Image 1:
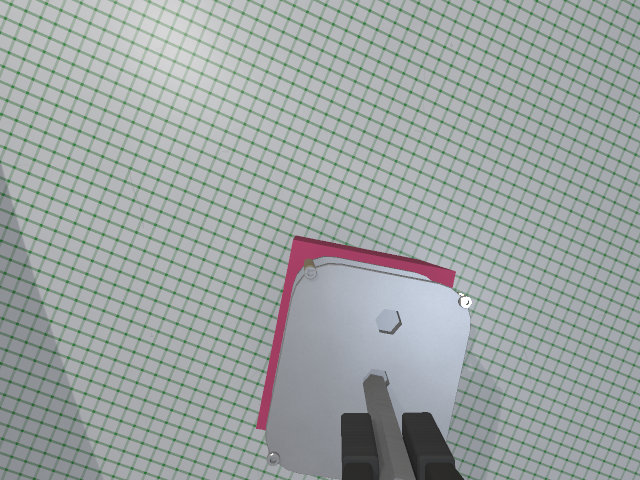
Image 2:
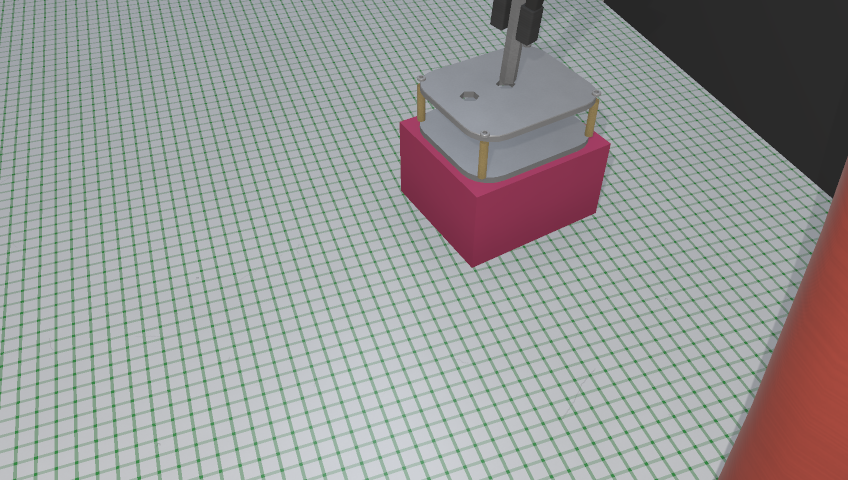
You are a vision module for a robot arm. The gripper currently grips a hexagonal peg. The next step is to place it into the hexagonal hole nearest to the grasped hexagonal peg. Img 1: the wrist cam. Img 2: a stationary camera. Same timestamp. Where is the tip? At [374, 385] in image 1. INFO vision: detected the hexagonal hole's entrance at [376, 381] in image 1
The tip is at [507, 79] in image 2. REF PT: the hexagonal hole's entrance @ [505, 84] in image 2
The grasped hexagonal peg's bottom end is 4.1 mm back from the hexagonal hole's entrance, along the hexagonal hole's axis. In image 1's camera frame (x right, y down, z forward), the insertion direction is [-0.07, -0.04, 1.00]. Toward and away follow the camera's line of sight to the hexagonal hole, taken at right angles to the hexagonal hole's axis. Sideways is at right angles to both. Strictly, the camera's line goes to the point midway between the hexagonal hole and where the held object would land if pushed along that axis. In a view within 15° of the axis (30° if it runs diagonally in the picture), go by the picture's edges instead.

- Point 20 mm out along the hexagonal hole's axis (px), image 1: [388, 408]
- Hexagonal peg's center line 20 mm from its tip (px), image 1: [381, 412]
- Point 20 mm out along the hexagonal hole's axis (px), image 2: [508, 53]
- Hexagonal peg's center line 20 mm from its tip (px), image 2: [512, 49]
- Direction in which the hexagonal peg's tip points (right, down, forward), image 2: [-0.06, 0.65, 0.76]
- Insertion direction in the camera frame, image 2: [0.00, 0.72, 0.69]
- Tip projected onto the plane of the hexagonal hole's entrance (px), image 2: [507, 85]
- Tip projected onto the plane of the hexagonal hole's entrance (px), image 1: [372, 380]

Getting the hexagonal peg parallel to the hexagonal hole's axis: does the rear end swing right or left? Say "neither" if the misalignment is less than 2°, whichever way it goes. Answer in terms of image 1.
Right

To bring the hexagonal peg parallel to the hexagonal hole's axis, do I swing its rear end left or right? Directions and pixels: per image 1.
Right

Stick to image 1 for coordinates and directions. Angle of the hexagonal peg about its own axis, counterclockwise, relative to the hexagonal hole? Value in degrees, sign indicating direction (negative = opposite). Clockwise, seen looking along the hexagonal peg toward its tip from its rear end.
-0.3

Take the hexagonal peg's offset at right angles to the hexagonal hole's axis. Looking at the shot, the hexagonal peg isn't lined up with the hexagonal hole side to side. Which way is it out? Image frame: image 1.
Left

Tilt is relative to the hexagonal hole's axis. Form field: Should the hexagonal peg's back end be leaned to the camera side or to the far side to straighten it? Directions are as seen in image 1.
The back end should be leaned 3.9° to the far side.

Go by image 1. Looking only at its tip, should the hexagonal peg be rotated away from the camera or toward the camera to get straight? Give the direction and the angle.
Toward the camera, 3.9°

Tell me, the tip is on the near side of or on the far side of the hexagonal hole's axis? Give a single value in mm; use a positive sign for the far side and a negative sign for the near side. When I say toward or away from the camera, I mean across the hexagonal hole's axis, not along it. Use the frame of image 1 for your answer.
-1

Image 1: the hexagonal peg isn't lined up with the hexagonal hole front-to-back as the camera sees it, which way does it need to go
back, away from the camera

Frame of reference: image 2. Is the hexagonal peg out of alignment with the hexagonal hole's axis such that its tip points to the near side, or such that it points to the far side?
Far side

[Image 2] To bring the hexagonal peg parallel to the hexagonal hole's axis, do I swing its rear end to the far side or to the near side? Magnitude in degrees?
5.0° to the far side
